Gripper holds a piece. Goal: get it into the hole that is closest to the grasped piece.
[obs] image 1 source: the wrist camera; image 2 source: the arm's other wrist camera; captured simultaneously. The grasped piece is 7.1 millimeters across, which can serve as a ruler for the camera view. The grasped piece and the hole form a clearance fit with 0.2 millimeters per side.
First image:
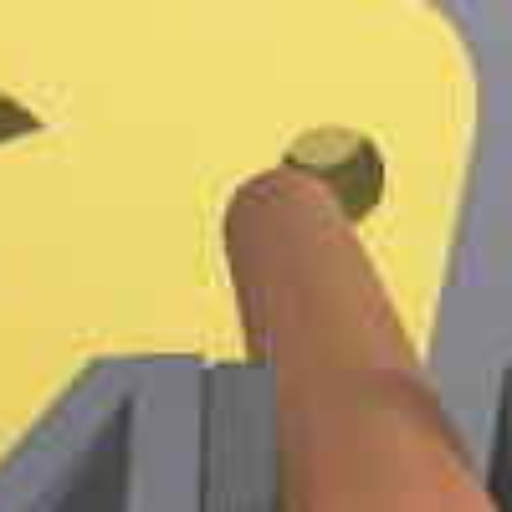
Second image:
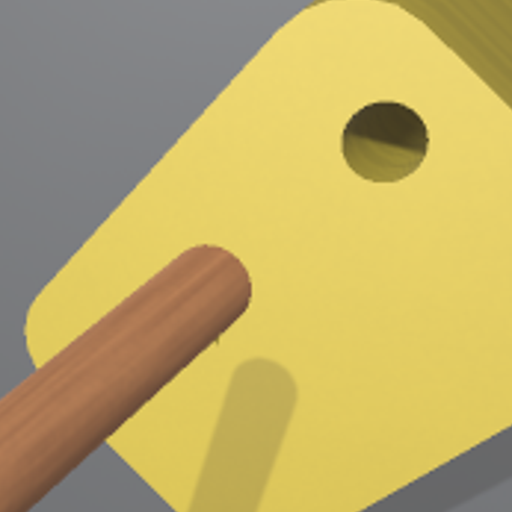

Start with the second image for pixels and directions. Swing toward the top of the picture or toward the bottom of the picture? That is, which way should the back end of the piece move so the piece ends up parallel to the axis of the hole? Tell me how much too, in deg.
3 deg down
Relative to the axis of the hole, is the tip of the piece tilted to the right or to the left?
Right
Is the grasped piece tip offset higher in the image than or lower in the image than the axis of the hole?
Lower
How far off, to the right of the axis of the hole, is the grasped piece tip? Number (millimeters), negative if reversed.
-3.5
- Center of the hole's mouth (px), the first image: (331, 177)
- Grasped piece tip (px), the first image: (284, 228)
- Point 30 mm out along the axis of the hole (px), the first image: (353, 294)
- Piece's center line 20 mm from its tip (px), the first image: (312, 309)
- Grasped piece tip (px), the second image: (209, 286)
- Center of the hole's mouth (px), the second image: (383, 142)
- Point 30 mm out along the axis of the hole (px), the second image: (234, 300)
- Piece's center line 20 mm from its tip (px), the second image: (81, 396)
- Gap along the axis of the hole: 25.4 mm
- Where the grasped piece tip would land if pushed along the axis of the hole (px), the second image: (334, 159)
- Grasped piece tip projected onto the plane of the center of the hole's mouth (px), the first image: (277, 140)
